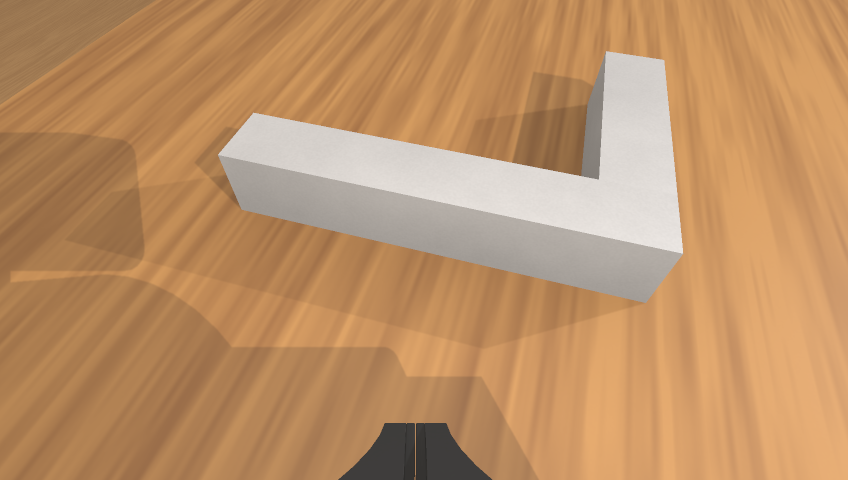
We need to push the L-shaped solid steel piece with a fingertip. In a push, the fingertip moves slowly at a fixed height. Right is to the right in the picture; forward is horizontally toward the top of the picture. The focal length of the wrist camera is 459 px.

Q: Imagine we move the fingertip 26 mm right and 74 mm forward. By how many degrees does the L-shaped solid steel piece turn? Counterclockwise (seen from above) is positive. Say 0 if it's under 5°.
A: 0
